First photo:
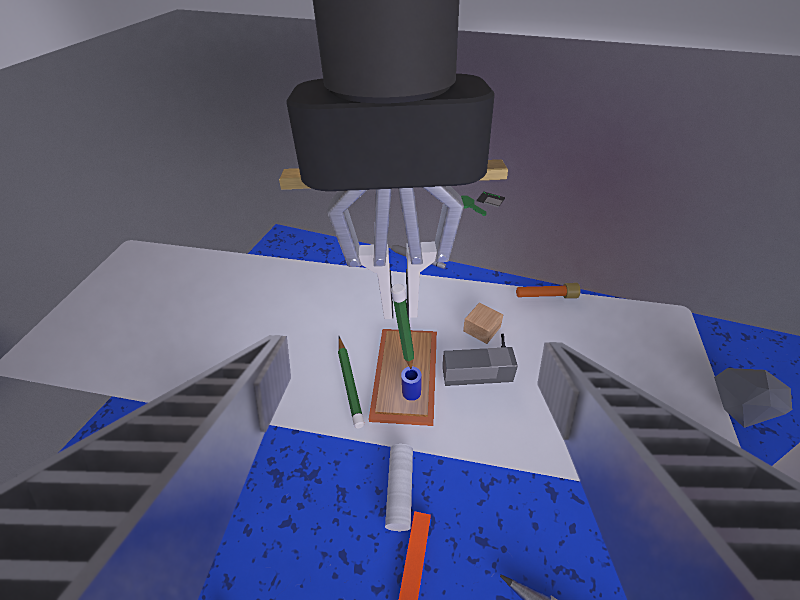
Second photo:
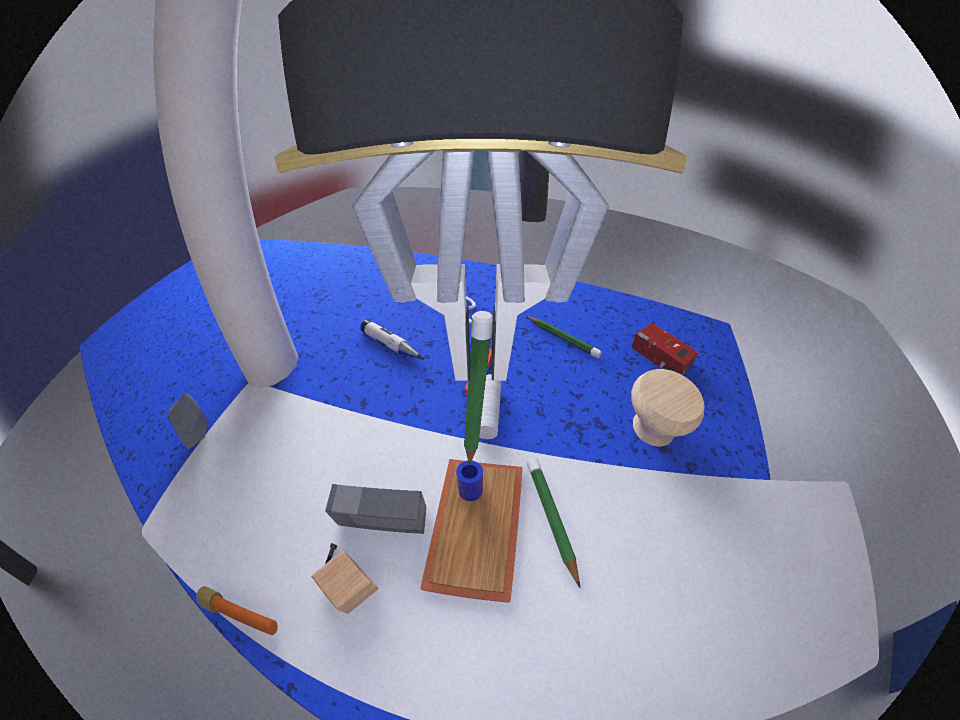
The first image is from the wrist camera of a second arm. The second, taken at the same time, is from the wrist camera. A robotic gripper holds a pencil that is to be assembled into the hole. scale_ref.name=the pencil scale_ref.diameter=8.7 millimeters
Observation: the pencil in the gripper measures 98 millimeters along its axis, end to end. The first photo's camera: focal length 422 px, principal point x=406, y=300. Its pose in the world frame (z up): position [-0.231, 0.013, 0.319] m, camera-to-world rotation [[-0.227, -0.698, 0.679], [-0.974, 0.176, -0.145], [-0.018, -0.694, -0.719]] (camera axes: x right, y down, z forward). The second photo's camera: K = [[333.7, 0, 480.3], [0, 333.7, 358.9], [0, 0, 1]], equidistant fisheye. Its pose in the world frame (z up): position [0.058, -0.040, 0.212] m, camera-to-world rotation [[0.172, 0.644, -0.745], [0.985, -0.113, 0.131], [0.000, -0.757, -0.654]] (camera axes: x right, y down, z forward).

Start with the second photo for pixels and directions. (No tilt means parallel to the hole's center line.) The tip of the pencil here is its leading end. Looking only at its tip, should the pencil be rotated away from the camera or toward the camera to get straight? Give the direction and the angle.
Away from the camera, 4.2°
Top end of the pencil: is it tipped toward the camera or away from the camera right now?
away
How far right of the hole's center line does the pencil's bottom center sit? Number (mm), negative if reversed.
0.2
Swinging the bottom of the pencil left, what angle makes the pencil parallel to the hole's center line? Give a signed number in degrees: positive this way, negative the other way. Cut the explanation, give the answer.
-4.7
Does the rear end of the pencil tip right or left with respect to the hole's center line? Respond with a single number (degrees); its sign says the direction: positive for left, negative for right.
-4.7
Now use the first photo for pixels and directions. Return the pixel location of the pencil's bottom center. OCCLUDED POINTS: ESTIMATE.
x=411, y=369
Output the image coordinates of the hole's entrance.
x=411, y=374
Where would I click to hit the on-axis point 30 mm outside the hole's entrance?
x=410, y=352
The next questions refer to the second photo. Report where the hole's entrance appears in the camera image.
x=469, y=471
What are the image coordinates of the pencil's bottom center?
x=469, y=464
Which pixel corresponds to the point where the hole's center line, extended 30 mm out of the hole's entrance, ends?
x=468, y=443
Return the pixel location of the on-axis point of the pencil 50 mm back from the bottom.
x=475, y=403
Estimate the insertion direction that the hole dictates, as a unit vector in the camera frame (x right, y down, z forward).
[0.00, 0.76, 0.65]
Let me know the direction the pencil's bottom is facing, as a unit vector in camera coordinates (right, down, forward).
[-0.08, 0.80, 0.59]
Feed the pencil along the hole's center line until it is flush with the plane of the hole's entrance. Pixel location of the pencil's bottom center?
x=469, y=471
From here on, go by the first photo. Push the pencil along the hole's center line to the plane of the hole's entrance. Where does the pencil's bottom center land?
x=411, y=374
